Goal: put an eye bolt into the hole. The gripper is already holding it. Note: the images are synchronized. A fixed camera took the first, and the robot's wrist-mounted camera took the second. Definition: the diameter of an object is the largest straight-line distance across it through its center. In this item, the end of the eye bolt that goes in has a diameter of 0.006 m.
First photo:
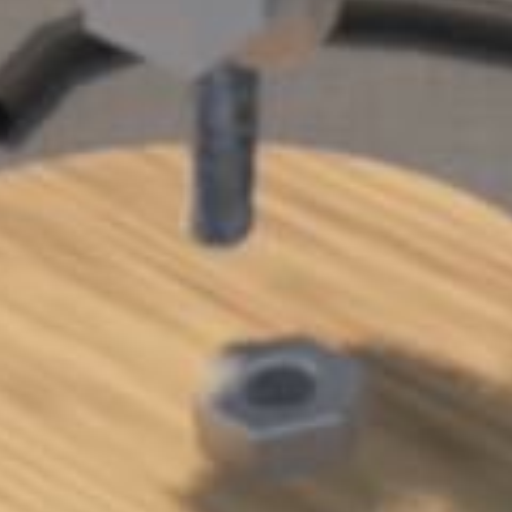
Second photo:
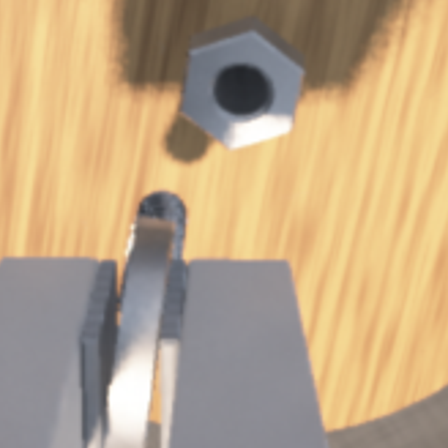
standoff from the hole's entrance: 6 mm
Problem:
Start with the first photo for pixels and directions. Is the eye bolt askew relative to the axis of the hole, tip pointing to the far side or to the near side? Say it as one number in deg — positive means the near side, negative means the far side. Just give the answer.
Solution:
-6
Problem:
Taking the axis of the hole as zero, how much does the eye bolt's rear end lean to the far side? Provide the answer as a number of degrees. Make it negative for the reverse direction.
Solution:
-6
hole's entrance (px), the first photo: (279, 381)
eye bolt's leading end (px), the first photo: (219, 230)
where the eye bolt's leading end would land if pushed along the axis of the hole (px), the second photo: (166, 186)
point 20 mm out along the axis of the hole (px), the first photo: (262, 187)
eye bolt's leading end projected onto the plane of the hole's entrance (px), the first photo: (225, 288)
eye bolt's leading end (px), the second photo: (162, 212)
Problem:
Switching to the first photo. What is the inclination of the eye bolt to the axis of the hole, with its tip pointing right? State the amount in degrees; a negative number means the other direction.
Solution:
-6
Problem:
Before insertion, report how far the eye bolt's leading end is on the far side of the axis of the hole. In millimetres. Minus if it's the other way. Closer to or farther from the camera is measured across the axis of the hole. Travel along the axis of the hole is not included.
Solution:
15
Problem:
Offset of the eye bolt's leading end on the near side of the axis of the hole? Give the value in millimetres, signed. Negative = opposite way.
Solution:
-15
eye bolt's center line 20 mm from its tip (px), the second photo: (149, 287)
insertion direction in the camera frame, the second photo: [0.05, -0.34, 0.94]
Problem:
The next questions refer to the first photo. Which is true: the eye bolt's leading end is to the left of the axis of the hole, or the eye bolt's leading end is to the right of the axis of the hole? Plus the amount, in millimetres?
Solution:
4 mm left
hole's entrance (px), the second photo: (241, 93)
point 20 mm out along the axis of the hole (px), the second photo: (237, 176)
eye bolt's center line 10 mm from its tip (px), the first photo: (223, 140)
